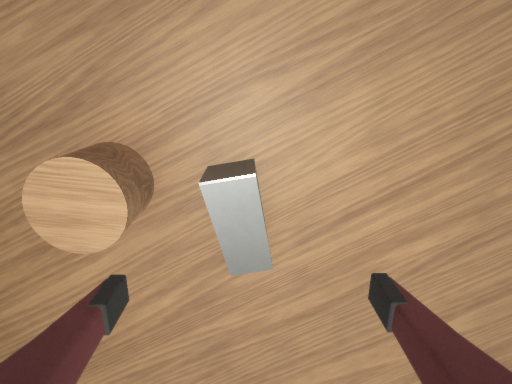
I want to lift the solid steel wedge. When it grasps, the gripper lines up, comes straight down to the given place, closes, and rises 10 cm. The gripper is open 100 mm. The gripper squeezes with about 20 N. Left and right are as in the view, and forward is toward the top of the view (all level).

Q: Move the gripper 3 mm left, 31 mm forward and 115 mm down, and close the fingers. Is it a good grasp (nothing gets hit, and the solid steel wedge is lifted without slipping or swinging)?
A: No.

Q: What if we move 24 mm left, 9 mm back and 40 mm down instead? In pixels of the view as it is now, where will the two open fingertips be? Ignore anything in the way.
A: [111, 258] and [296, 257]

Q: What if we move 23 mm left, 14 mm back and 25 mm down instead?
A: [104, 283] and [303, 281]

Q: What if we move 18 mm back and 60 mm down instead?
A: [167, 255] and [330, 254]

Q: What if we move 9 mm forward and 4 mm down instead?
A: [129, 264] and [368, 263]
